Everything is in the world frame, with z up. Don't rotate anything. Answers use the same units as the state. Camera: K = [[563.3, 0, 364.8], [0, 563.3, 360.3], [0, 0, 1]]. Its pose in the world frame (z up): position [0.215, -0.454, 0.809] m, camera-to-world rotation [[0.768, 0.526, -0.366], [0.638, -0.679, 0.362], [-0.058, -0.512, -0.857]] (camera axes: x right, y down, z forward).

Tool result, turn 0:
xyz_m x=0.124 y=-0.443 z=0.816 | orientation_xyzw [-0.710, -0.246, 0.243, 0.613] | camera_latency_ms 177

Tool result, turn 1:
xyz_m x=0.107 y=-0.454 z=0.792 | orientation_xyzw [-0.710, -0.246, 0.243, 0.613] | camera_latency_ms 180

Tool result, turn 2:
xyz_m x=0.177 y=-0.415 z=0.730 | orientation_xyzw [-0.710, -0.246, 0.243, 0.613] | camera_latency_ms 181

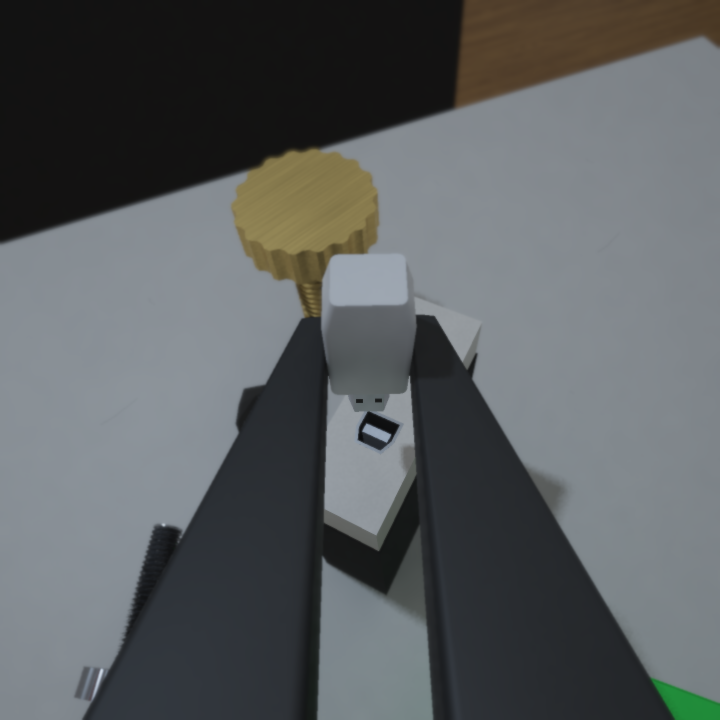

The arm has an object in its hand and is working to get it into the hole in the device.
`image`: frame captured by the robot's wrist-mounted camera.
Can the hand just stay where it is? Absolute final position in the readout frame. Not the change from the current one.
x=0.177 y=-0.415 z=0.730

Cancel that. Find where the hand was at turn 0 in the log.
x=0.124 y=-0.443 z=0.816

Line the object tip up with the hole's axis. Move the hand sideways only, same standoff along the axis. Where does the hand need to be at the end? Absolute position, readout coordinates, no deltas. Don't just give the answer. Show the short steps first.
Now at x=0.177 y=-0.415 z=0.730
Move by x=0.000 y=0.002 z=0.000
x: 0.177 + 0.000 = 0.177
y: -0.415 + 0.002 = -0.413
z: 0.730 + 0.000 = 0.730
Answer: x=0.177 y=-0.413 z=0.730
